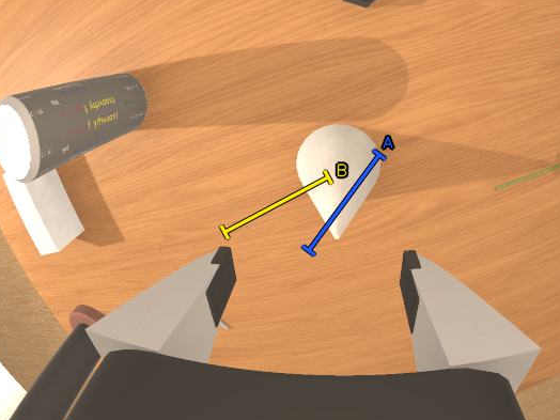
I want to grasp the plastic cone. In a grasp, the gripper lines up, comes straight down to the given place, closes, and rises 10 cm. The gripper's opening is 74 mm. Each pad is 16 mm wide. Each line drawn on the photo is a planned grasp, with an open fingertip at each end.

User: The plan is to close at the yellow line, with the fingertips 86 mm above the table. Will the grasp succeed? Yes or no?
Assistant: No
